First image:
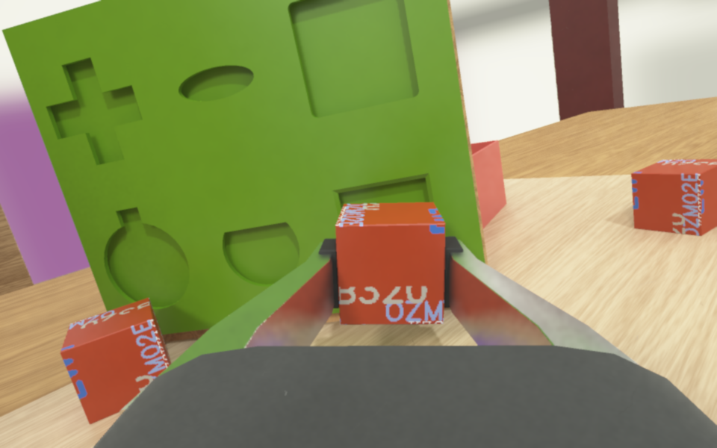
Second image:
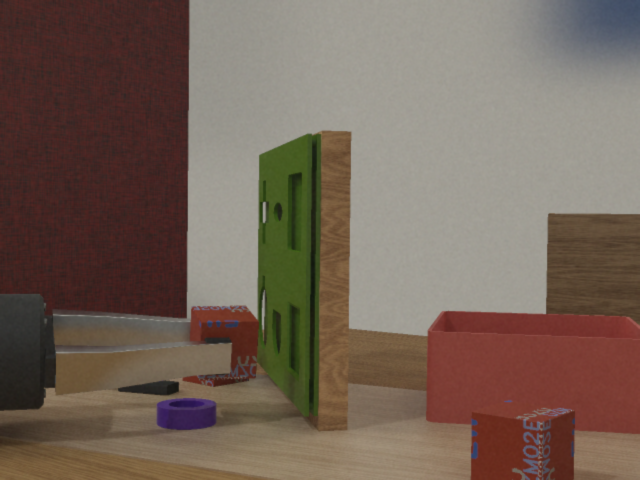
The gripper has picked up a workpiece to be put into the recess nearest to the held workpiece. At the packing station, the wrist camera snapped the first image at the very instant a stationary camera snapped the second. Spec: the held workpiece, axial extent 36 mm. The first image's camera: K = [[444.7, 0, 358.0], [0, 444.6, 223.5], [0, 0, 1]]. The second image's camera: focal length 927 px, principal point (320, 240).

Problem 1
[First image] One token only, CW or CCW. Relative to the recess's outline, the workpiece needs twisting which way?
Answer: CCW

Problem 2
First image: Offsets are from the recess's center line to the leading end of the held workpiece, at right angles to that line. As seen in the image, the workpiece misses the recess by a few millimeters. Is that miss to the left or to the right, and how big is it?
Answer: To the right, 2.1 mm

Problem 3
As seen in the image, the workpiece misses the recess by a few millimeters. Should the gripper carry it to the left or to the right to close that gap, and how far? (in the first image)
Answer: To the left, 2.1 mm

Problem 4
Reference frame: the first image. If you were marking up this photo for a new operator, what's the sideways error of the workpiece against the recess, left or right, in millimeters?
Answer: Right, 2.1 mm

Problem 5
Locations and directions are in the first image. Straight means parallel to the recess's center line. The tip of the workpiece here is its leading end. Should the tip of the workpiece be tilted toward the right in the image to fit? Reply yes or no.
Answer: yes

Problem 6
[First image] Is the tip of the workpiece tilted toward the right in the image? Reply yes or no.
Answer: no

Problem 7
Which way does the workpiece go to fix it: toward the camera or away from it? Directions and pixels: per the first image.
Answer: Away from the camera, 1.3 mm.

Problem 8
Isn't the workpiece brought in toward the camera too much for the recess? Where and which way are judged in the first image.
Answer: Yes

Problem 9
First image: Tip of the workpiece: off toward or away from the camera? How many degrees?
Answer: Away, 3°

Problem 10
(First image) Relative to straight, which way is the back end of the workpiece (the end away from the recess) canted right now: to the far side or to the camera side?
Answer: Camera side
